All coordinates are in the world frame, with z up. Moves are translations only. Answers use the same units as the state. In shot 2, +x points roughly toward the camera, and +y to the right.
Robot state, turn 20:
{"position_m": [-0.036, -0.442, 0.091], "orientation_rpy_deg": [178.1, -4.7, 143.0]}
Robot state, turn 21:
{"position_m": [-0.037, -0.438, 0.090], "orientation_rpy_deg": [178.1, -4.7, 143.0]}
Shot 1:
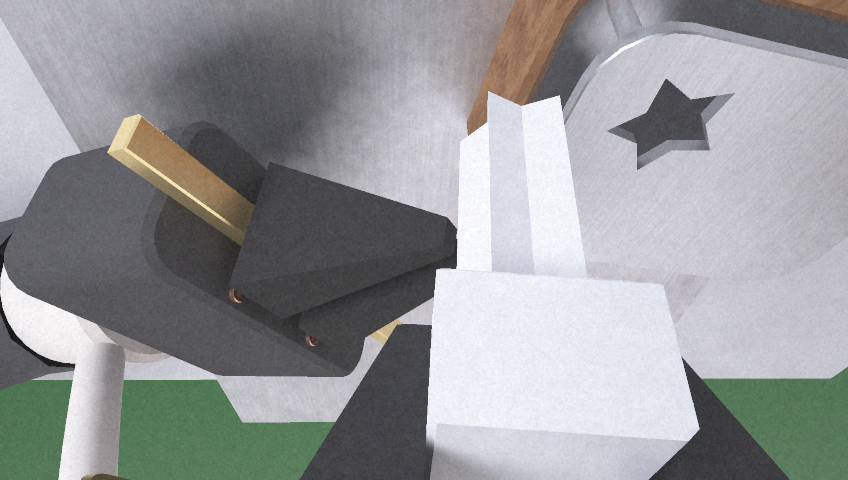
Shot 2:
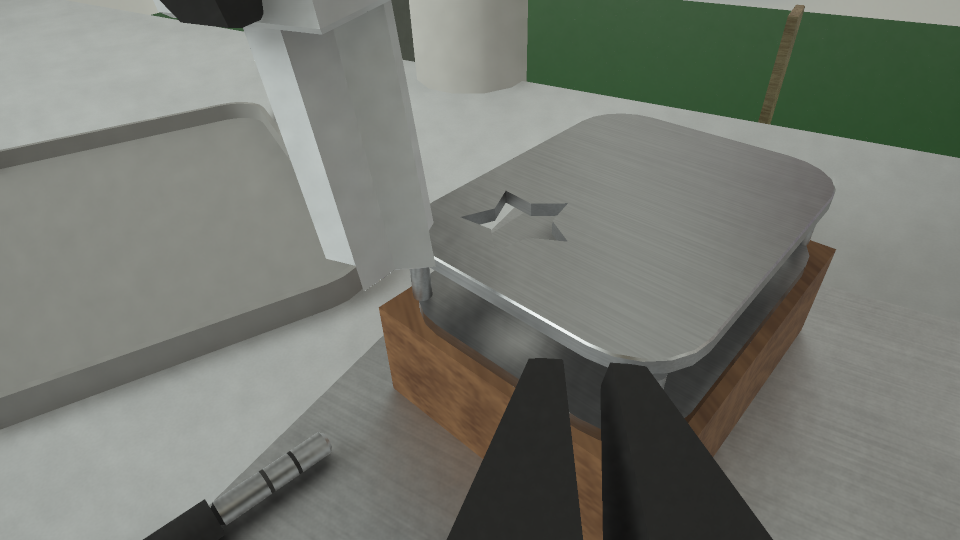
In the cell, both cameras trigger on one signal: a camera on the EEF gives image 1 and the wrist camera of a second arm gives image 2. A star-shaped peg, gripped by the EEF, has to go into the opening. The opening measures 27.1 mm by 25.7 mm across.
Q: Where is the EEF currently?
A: [-0.037, -0.438, 0.090]
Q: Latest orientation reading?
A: [178.1, -4.7, 143.0]
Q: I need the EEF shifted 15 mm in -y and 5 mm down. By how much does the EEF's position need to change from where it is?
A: [0.000, -0.015, -0.005]
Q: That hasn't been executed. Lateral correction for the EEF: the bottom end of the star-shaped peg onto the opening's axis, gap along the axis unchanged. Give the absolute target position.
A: [-0.062, -0.409, 0.090]
